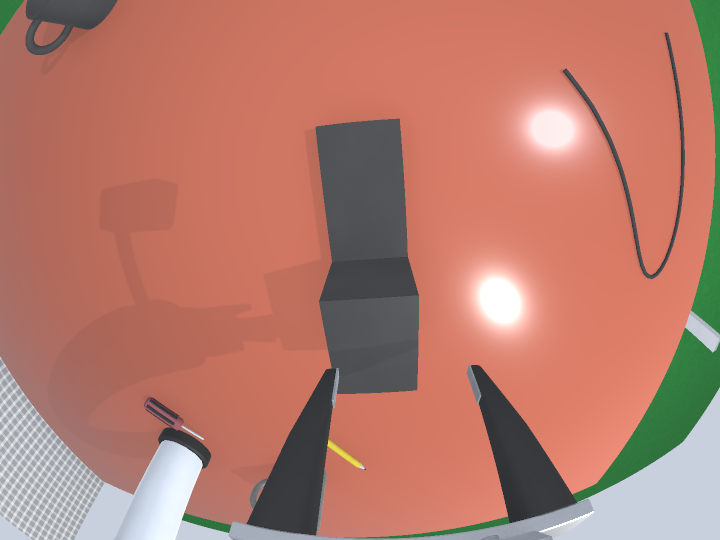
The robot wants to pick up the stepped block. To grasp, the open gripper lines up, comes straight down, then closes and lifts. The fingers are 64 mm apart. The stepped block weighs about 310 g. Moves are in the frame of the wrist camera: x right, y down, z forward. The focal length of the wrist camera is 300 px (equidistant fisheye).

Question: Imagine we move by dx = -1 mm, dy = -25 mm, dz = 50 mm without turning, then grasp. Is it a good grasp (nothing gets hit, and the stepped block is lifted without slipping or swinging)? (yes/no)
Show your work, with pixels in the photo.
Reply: Open fingertips: (341, 309) and (440, 308)
Their height above the table: 47 mm
Way in: a finger hits the stepped block at (337, 325).
Answer: no

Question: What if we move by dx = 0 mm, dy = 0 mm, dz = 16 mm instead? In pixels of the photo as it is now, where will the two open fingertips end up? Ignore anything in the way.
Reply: (340, 362) and (457, 359)

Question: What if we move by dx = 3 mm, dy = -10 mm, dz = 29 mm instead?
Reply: (347, 338) and (456, 336)
